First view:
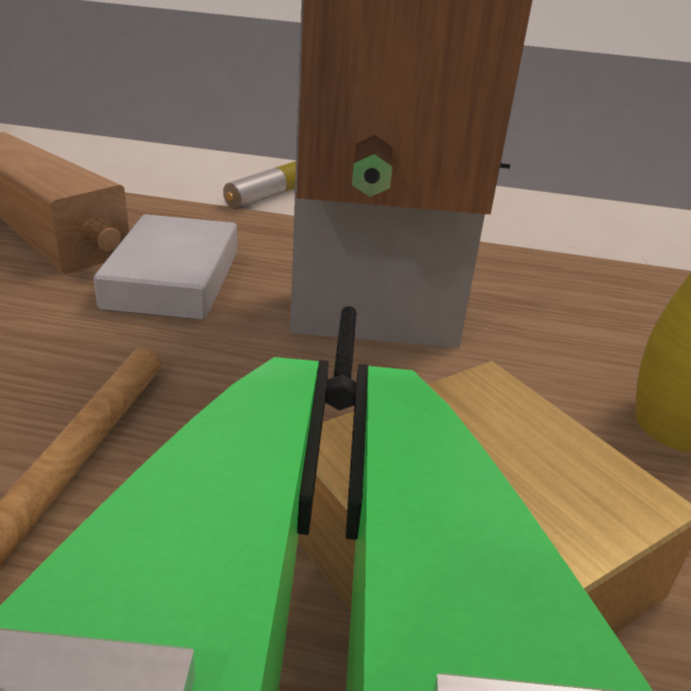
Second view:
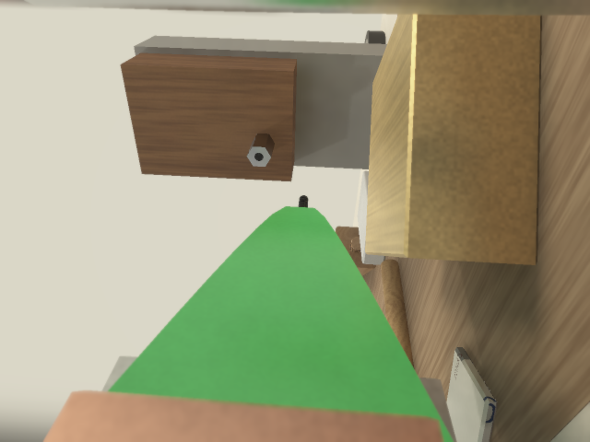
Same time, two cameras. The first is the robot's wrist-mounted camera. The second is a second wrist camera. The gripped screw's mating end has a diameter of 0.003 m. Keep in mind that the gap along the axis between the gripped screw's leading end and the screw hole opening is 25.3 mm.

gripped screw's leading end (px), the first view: (348, 312)
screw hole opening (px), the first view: (371, 175)
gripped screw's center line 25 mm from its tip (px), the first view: (340, 391)
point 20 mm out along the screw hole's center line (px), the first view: (369, 213)
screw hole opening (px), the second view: (258, 156)
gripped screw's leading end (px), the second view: (303, 198)
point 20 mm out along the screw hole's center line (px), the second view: (250, 182)
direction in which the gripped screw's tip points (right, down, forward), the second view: [0.06, -0.55, 0.83]
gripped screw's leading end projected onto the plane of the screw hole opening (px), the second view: (306, 164)
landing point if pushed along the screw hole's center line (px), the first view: (354, 253)

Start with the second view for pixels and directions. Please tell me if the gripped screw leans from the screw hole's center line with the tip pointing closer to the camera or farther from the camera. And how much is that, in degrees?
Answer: 0°

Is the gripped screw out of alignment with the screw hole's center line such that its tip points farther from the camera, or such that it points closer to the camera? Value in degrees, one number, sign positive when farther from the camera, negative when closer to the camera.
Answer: 0
